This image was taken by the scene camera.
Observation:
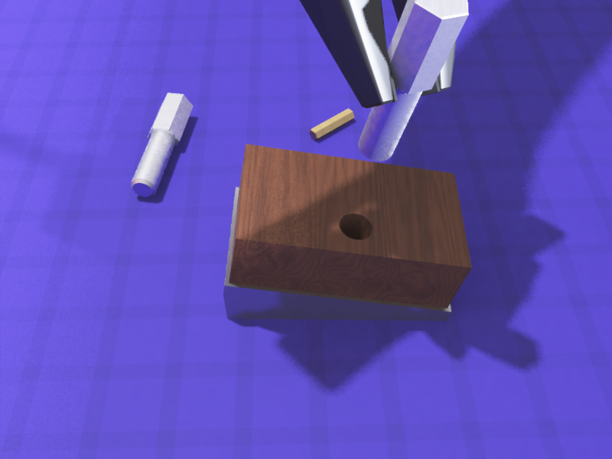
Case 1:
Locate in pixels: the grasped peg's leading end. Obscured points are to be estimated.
(374, 149)

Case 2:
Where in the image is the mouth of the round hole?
(355, 226)

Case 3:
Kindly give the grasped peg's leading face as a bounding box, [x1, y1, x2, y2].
[361, 139, 387, 160]

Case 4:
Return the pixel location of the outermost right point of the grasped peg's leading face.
(387, 154)

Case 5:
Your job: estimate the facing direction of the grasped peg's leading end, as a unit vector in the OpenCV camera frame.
[-0.19, 0.53, 0.83]

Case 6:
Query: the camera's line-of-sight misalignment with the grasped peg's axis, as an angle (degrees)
43 deg

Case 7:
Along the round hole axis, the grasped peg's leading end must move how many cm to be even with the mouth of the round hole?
4.21 cm

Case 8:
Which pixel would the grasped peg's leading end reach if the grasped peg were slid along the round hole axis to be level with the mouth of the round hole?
(350, 217)

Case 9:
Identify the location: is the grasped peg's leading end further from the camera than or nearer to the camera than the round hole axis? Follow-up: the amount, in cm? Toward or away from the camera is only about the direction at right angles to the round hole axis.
further, 0.42 cm

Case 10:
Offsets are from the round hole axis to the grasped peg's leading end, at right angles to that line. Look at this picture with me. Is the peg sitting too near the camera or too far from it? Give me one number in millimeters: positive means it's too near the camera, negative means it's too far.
-4.2 mm

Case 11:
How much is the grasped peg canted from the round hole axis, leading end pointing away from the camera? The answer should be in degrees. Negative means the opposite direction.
7

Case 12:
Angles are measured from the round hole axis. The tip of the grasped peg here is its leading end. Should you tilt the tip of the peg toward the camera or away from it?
toward
